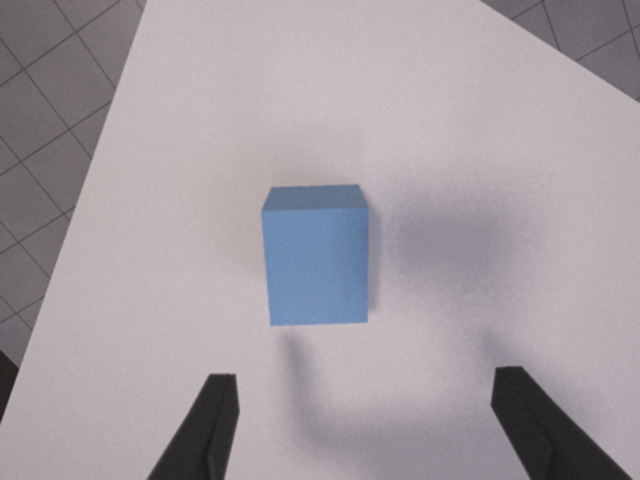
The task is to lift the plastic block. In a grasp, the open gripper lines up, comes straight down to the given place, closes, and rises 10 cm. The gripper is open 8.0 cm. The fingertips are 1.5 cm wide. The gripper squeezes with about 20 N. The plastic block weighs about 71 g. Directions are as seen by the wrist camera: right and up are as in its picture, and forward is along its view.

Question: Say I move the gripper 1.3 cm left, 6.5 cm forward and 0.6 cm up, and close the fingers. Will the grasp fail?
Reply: Yes.

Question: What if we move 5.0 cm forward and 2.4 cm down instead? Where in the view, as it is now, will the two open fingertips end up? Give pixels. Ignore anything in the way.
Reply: [259, 407] and [445, 402]

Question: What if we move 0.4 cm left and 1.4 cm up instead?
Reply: [226, 348] and [480, 341]

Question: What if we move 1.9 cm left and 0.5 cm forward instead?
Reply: [182, 386] and [426, 380]

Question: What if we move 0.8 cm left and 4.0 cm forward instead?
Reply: [236, 357] and [432, 352]

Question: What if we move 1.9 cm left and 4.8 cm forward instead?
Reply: [215, 352] and [402, 347]

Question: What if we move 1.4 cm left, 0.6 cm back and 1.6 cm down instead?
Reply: [188, 452] and [454, 445]
